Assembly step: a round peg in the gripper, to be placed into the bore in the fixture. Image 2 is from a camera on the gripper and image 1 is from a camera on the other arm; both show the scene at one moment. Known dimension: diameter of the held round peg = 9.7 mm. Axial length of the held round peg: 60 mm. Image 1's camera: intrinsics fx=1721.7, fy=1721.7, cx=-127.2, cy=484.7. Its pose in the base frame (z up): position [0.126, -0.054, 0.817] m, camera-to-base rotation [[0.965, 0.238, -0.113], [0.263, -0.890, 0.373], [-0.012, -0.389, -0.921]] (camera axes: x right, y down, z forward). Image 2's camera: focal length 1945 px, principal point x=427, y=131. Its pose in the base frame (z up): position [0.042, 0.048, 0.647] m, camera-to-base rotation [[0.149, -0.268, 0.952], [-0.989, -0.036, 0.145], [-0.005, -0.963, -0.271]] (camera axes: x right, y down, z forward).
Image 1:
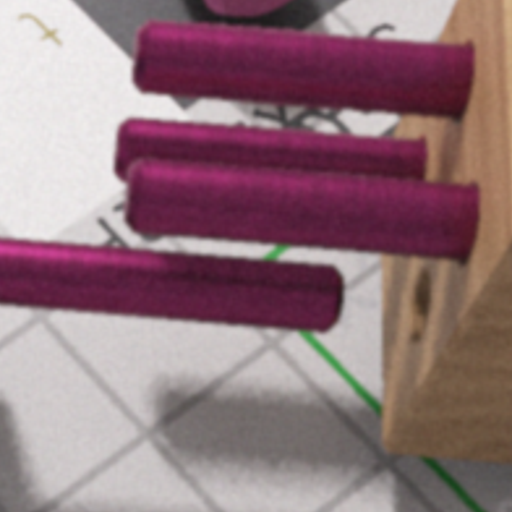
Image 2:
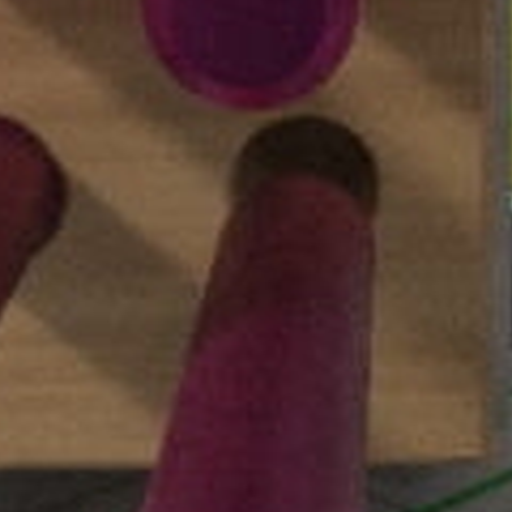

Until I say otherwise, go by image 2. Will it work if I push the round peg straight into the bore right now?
Yes. It's lined up and straight, so guide it straight in.

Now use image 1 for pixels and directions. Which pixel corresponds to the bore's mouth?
x=419, y=305

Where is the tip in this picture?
x=339, y=300

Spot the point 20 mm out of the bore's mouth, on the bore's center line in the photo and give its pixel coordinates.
x=273, y=293

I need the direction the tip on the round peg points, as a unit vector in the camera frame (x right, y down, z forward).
[0.99, 0.09, -0.05]

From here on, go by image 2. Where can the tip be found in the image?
x=298, y=242

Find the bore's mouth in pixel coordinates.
x=305, y=188

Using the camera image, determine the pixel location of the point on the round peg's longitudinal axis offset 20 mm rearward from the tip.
x=278, y=367

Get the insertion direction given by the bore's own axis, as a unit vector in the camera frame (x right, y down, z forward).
[-0.01, -0.27, 0.96]

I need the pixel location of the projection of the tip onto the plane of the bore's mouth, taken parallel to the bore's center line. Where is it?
x=306, y=190

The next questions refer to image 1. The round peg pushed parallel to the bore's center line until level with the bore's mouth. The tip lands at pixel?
x=419, y=306
